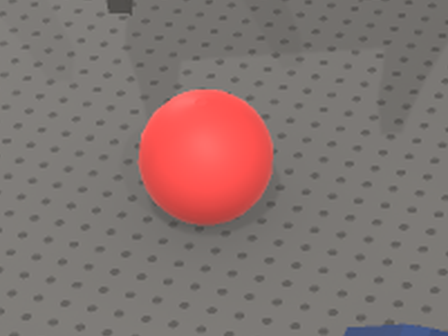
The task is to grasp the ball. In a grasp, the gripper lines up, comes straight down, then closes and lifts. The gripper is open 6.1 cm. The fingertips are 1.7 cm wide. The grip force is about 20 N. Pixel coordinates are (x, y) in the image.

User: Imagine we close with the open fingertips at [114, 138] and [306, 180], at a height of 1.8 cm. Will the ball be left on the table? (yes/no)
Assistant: no
